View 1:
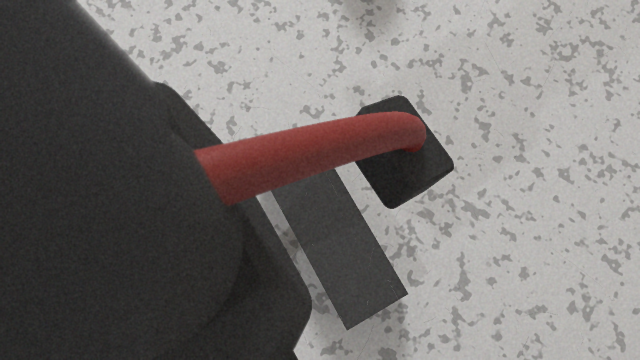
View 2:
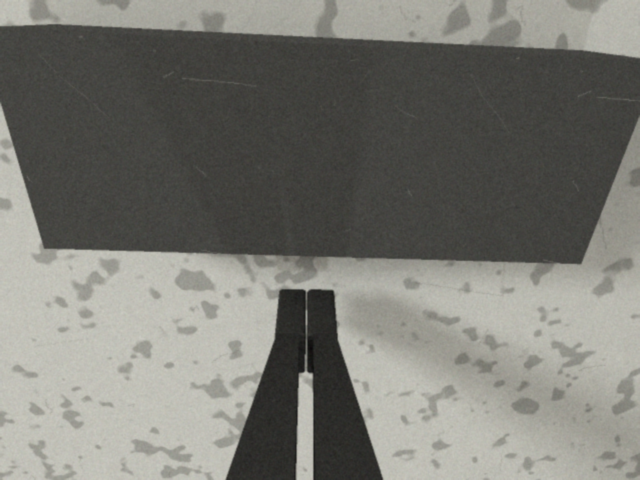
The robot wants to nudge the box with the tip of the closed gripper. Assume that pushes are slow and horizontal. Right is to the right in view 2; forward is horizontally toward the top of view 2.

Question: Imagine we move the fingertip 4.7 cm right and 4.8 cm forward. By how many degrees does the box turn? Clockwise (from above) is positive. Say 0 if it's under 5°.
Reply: -23

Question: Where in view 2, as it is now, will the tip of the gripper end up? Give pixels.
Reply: (491, 152)

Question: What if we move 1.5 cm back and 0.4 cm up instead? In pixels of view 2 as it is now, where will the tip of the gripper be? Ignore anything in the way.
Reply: (307, 354)

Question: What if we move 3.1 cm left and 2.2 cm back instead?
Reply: (210, 363)
